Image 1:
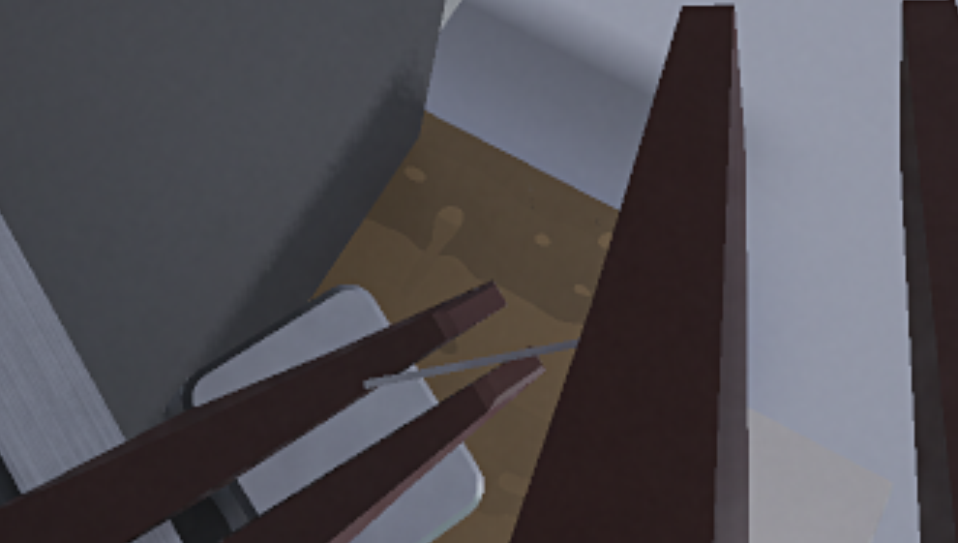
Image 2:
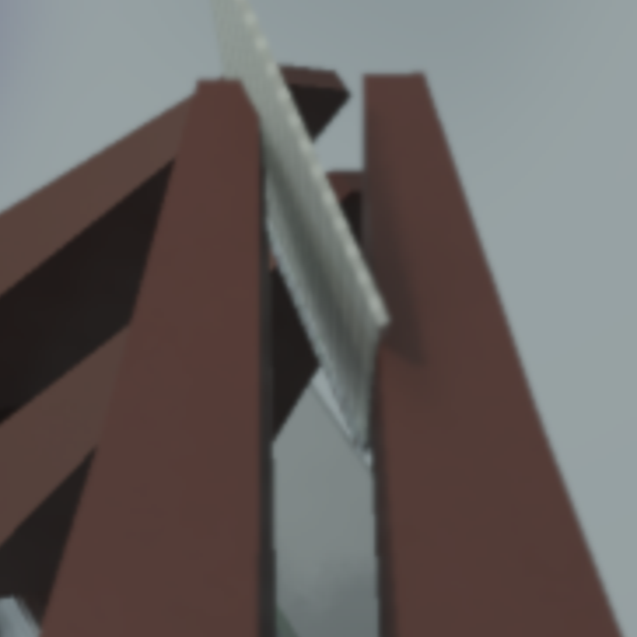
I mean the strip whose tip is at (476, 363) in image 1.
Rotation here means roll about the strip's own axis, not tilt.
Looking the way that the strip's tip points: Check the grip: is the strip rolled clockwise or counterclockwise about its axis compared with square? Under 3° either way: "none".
Counterclockwise

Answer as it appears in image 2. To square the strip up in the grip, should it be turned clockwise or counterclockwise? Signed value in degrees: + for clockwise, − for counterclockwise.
22
